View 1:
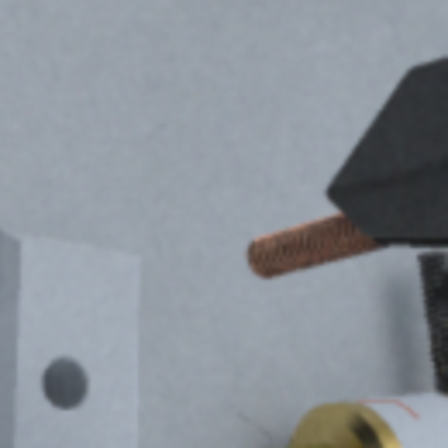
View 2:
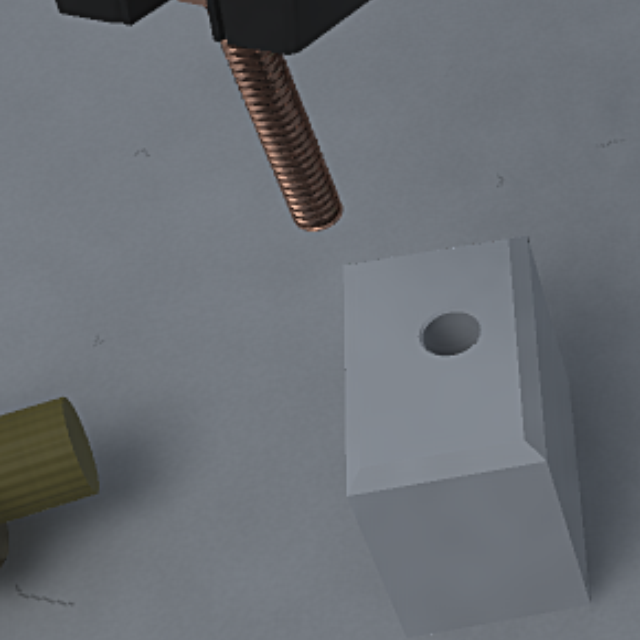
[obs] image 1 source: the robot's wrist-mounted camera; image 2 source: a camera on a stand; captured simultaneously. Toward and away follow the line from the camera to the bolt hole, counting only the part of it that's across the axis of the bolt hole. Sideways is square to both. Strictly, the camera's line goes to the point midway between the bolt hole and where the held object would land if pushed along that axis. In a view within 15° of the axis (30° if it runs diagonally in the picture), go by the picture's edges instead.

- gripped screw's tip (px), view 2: (319, 215)
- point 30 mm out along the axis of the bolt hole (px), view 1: (208, 343)
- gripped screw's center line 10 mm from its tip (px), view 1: (321, 241)
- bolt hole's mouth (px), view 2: (450, 331)
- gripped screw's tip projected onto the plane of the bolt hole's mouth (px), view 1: (110, 310)
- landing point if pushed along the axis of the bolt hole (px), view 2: (394, 412)
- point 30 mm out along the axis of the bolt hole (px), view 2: (387, 142)
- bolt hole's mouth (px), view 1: (66, 383)
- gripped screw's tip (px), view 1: (262, 258)
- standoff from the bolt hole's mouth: 31.5 mm
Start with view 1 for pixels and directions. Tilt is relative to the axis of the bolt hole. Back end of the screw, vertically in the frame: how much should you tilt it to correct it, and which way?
2.3°, up
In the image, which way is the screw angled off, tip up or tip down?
Tip up
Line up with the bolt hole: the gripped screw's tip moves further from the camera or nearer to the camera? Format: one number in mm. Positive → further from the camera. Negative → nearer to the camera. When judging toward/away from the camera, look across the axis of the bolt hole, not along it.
-10.1
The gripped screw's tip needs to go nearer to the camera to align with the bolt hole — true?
yes
